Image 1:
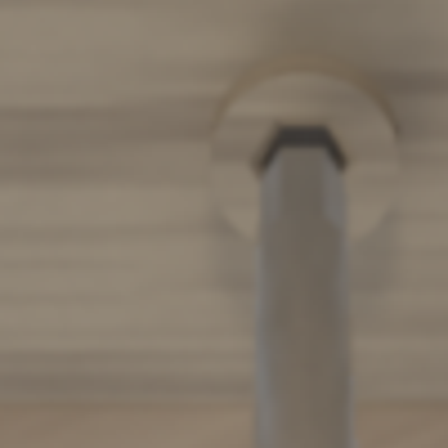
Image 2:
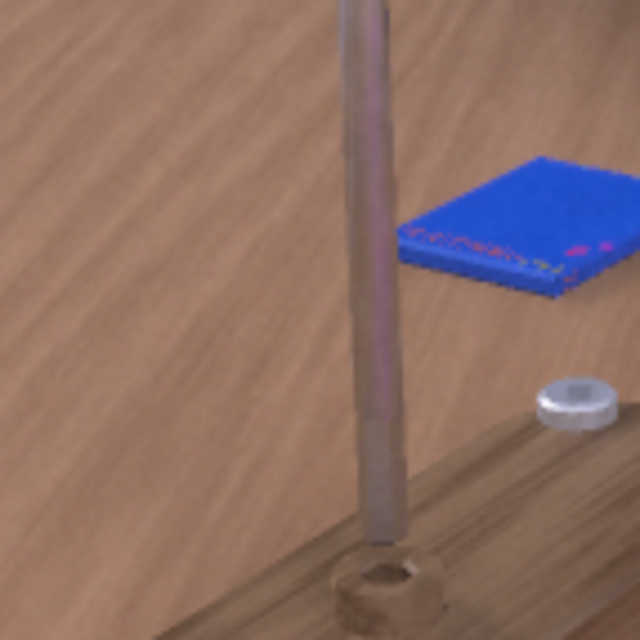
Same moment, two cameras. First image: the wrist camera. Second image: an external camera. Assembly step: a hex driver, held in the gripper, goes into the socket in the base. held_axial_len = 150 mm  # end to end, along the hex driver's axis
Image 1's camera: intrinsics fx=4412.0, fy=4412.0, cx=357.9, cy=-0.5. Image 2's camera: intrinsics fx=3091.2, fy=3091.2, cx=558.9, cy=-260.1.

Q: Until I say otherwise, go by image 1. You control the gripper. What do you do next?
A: It's lined up and straight, so guide it straight in.
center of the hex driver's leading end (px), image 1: (302, 182)
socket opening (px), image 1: (304, 165)
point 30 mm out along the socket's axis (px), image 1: (305, 400)
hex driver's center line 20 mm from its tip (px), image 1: (303, 334)
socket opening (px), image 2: (387, 570)
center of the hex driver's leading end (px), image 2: (384, 537)
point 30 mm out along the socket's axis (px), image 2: (371, 184)
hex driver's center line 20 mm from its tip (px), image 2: (374, 281)
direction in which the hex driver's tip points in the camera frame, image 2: [0.03, 0.98, 0.20]
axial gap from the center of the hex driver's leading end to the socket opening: 2.6 mm
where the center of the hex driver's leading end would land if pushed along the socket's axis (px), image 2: (386, 570)
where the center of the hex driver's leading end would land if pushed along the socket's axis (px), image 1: (302, 164)
